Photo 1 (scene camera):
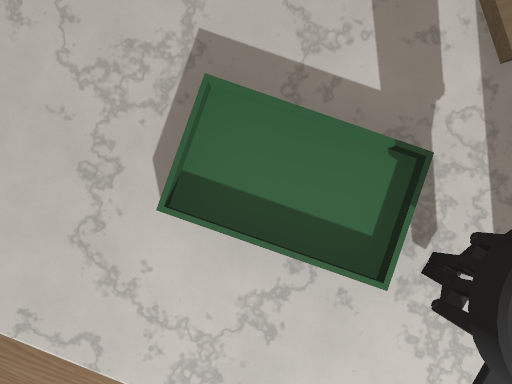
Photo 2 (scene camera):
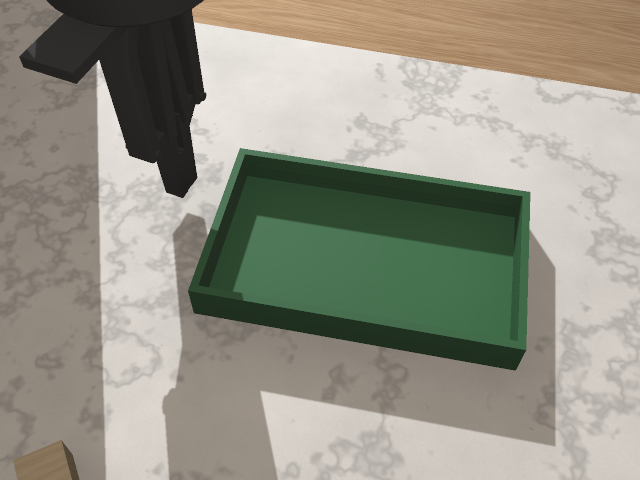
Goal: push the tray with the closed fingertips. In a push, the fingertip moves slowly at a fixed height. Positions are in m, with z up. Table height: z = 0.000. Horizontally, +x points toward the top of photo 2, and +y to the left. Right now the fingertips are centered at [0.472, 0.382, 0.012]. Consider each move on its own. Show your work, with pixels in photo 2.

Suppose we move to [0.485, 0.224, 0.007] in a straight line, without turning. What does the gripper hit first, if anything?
Path of the gripper's tip: [181, 184] to [463, 175]
Height above the table: 0.012 m to 0.007 m
After 0.022 m, a finger hits the tray at [235, 164].
Answer: The tray

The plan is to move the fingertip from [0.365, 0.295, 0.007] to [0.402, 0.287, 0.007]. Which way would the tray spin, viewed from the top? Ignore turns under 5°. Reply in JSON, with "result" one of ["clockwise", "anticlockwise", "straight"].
Center of mass: [366, 255]
Path: [343, 365] to [356, 298]
Looking along the push, its line passes 0.001 m left of the center of mass.
That leaves almost no lever to turn it.
Answer: {"result": "straight"}

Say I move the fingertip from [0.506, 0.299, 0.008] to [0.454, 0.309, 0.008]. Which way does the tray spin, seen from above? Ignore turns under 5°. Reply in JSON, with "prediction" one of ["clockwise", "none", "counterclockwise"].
Center of mass: [366, 255]
Path: [331, 147] to [313, 216]
Looking along the push, its line passes 0.032 m right of the center of mass.
Pushing on the right turns it counterclockwise.
Answer: {"prediction": "counterclockwise"}

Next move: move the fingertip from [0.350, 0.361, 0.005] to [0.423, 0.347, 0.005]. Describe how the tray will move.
Center of mass: [366, 255]
Path: [199, 397] to [241, 265]
Looking along the push, its line passes 0.063 m left of the center of mass.
Pushing on the left turns it clockwise.
Answer: It slides, and turns clockwise by about 20° (seen from above).

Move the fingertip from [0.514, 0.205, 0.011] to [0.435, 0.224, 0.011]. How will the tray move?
Center of mass: [366, 255]
Path: [490, 134] to [475, 241]
Looking along the push, its line passes 0.054 m left of the center of mass.
Pushing on the left turns it clockwise.
Answer: It slides, and turns clockwise by about 20° (seen from above).
